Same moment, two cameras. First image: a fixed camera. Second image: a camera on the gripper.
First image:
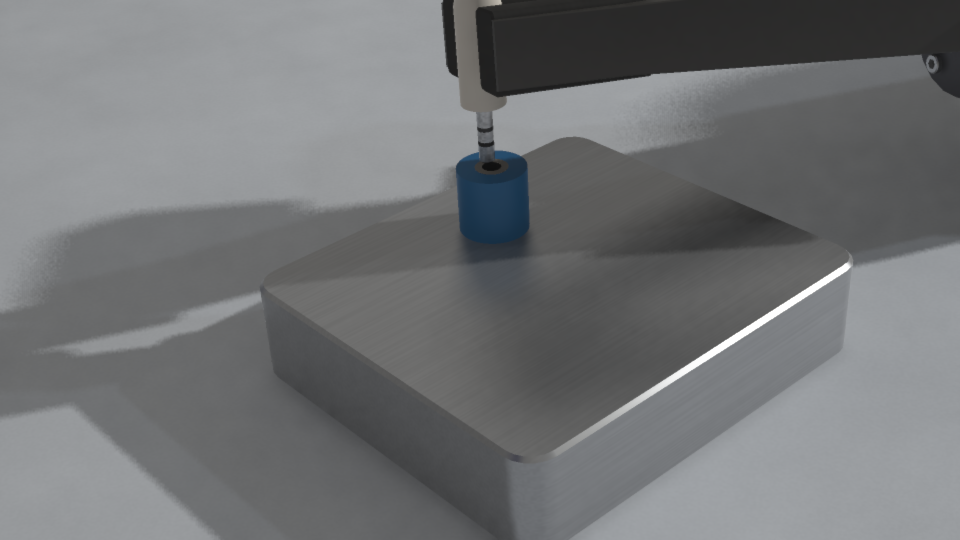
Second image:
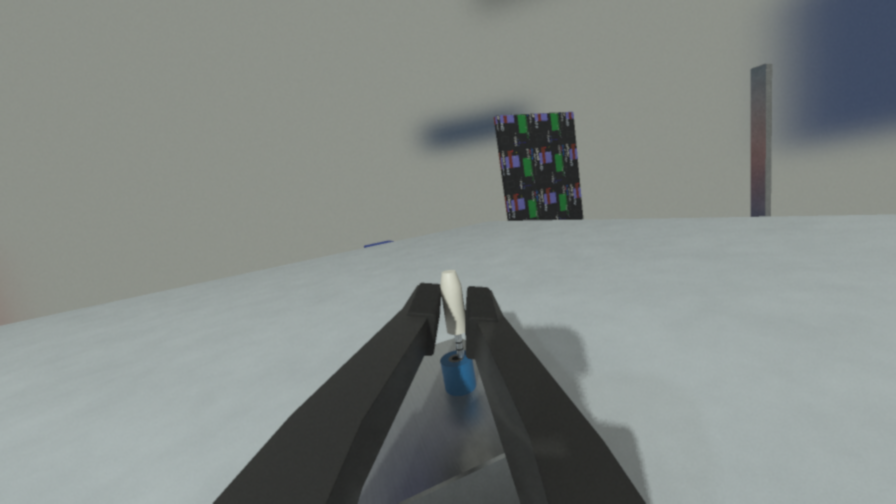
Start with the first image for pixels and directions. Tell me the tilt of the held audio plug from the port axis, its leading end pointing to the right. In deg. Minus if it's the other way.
+1
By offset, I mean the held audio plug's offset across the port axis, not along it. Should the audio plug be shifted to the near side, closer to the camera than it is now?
Yes
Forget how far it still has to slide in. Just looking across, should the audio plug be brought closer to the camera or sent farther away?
closer
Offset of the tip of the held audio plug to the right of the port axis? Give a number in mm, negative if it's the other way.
-1
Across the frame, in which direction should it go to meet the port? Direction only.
right
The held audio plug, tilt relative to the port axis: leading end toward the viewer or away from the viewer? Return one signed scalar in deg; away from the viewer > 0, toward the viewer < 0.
-1
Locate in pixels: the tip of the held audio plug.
(487, 161)
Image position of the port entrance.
(491, 166)
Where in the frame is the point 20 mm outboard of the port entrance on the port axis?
(487, 82)
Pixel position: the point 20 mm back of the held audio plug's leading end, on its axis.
(481, 76)
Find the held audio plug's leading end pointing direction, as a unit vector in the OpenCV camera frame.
[0.06, 0.86, 0.51]
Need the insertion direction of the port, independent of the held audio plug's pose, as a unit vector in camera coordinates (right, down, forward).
[0.05, 0.85, 0.53]
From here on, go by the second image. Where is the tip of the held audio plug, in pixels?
(461, 357)
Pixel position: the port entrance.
(455, 358)
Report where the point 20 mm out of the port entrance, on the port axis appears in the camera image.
(449, 319)
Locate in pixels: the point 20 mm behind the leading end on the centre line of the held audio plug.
(455, 318)
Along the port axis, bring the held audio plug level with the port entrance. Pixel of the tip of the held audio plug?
(461, 357)
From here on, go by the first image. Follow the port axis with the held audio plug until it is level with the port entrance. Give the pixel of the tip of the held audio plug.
(487, 161)
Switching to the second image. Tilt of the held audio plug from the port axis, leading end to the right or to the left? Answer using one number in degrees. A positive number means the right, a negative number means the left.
-1
